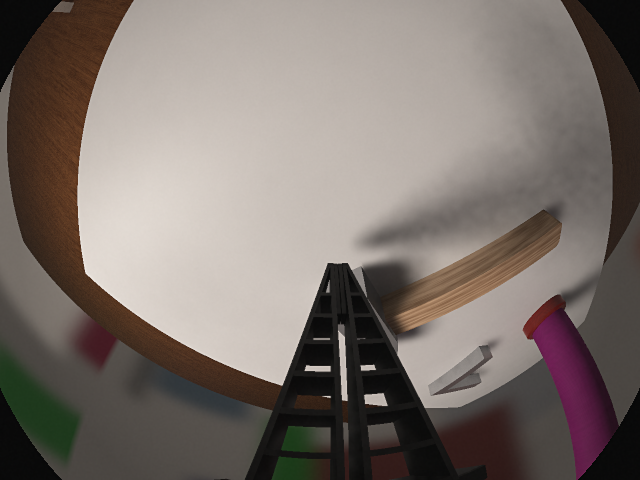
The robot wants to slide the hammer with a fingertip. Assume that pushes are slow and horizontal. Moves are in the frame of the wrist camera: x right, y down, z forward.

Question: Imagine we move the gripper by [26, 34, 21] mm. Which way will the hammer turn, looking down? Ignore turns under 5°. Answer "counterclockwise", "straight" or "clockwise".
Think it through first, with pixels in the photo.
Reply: The push goes from [337, 268] to [370, 310].
In the photo, it goes mostly down.
The center of mass is at [380, 320].
The push's line passes through the center of mass.
Pushing down, through the center of mass, slides it with almost no turn.
Answer: straight

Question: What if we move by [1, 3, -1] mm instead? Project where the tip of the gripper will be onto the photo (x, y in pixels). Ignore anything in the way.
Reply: [340, 274]

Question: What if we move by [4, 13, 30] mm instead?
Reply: [339, 281]

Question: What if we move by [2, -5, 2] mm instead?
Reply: [340, 260]
